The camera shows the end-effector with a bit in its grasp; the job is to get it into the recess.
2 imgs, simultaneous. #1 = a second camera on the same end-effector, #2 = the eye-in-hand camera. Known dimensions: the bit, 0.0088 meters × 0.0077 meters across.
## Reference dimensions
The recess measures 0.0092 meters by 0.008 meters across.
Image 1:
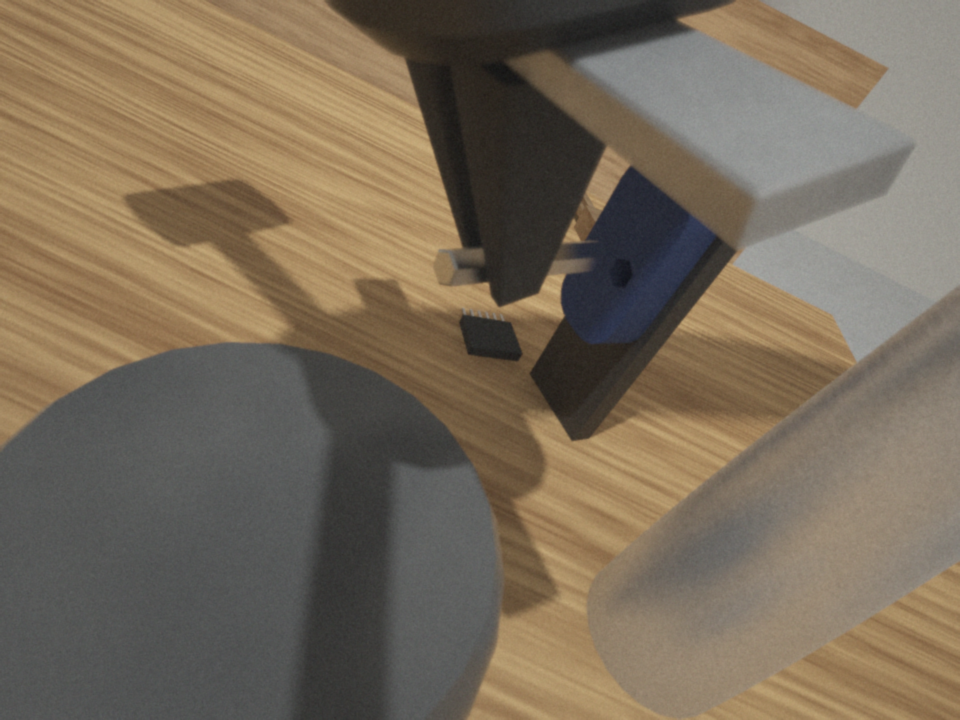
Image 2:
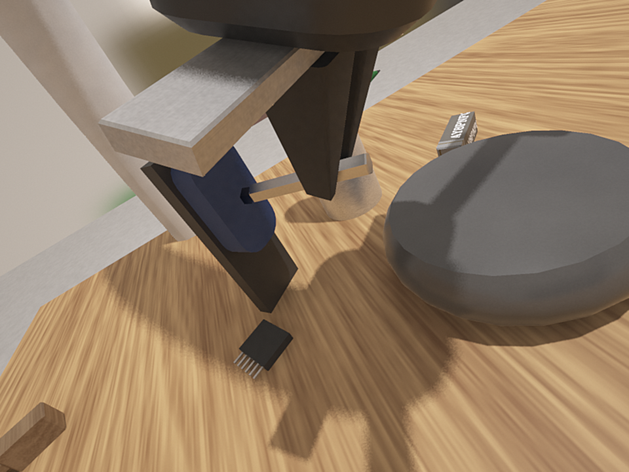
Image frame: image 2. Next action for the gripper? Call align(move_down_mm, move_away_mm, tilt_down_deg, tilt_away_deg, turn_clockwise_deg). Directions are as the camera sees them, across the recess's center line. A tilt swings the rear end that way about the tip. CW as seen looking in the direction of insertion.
align(0.9, 4.5, 6, -9, 2)
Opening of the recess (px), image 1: (621, 273)
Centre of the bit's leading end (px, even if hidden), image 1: (596, 255)
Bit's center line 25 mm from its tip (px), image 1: (534, 260)
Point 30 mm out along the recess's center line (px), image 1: (538, 267)
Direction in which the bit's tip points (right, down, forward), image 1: [0.75, -0.18, 0.64]
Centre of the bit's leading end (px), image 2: (254, 193)
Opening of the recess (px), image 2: (247, 195)
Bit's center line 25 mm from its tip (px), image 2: (302, 180)
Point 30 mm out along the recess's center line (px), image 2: (296, 189)
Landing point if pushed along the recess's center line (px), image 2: (239, 194)
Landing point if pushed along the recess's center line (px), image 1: (620, 257)
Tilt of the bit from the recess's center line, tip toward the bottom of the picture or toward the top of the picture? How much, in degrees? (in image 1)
6° up
